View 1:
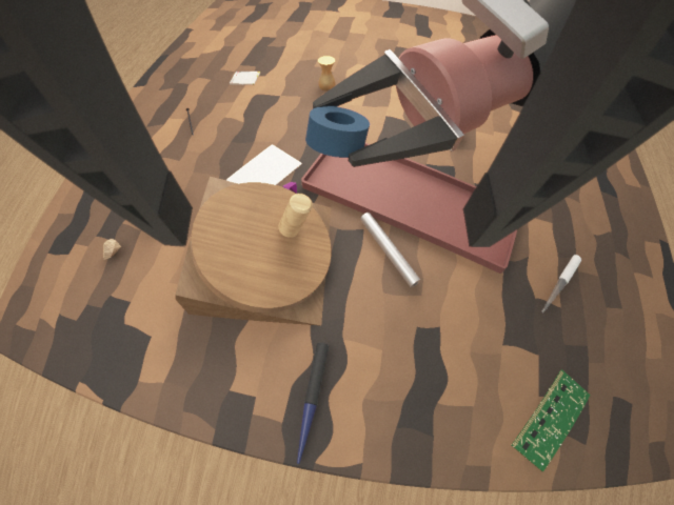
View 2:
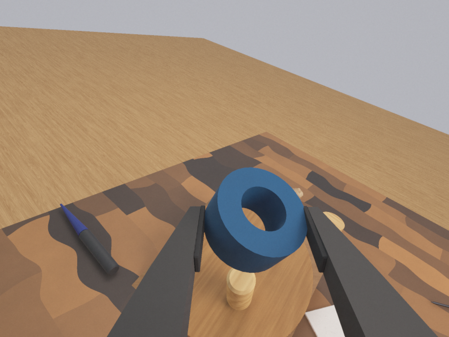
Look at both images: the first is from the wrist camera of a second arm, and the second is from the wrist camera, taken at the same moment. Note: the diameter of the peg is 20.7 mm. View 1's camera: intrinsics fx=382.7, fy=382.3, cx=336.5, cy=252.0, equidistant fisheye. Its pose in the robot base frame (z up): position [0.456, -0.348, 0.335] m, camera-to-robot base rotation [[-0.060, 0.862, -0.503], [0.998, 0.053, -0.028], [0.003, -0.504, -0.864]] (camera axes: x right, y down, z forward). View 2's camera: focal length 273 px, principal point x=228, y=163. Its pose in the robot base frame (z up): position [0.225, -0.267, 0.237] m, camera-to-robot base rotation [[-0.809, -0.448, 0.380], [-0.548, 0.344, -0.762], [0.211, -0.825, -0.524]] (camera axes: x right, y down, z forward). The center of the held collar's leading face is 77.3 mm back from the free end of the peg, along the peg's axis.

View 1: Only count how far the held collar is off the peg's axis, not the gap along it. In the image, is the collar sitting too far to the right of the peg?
Yes
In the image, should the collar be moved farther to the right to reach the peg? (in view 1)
No
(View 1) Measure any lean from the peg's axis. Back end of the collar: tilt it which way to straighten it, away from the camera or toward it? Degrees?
Toward the camera, 14.4°
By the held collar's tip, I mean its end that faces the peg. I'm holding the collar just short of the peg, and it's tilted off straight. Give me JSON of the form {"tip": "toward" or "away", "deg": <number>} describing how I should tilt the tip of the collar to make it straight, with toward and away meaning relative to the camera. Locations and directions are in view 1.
{"tip": "away", "deg": 14.4}
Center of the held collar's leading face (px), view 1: x=334, y=143
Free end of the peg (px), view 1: x=301, y=202
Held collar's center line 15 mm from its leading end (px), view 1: x=338, y=124
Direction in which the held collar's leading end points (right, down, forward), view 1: [-0.18, 0.72, 0.67]
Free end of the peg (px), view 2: x=241, y=278
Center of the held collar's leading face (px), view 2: x=245, y=227
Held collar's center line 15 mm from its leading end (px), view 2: x=258, y=213
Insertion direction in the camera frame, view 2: [-0.01, 0.65, 0.76]
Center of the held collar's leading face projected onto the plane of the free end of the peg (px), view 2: x=239, y=280
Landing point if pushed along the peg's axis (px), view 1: x=303, y=202
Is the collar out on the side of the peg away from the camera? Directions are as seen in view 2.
No
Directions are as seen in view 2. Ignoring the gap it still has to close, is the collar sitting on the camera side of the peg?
Yes
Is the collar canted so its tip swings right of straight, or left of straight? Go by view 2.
Left
